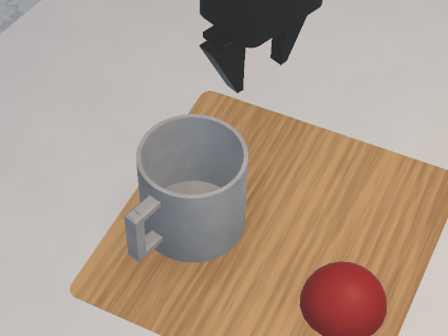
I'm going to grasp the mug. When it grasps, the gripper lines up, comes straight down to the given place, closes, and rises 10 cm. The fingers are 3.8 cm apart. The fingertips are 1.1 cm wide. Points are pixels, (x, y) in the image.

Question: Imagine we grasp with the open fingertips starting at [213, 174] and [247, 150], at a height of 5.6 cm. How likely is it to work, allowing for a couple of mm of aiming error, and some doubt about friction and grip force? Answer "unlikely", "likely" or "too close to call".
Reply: likely
